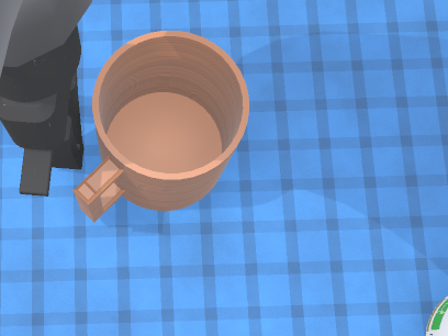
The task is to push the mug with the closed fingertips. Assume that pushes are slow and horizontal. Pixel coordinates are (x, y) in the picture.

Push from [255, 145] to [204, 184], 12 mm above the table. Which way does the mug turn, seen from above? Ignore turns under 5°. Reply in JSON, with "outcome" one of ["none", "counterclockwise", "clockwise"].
{"outcome": "clockwise"}
